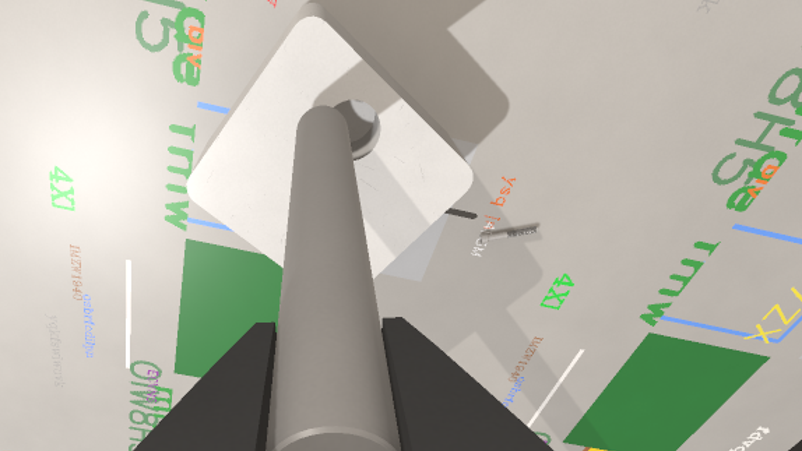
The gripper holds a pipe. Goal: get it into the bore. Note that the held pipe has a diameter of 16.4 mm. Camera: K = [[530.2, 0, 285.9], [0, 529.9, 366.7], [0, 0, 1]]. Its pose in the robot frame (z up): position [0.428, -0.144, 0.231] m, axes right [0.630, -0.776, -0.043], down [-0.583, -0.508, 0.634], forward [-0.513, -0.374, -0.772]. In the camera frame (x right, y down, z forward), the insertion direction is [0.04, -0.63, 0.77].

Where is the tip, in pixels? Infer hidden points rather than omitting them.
(322, 133)

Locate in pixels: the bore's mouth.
(351, 131)

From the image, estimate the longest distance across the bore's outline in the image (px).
62

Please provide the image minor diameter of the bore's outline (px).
57

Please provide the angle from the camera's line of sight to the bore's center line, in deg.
16

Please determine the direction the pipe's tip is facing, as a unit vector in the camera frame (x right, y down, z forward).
[0.04, -0.63, 0.77]

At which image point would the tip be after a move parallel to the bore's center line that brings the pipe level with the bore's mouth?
(321, 125)

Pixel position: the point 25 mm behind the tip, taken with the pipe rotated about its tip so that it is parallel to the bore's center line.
(323, 159)

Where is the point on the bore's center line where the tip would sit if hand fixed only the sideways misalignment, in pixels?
(352, 140)

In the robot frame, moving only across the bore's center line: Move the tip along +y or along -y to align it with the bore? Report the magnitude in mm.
8.8 mm -y

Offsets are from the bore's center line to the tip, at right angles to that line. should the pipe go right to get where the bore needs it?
yes

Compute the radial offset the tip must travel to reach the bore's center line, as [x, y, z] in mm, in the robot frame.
[4.7, -8.8, 0.0]

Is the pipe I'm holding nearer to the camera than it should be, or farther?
It's nearer than it should be.

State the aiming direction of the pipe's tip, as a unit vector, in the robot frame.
[0.00, 0.00, -1.00]

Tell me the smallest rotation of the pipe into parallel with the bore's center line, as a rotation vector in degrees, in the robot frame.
[0, 0, 0]

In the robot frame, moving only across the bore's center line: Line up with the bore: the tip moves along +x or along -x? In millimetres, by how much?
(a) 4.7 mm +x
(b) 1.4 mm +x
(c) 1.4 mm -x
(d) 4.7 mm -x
a
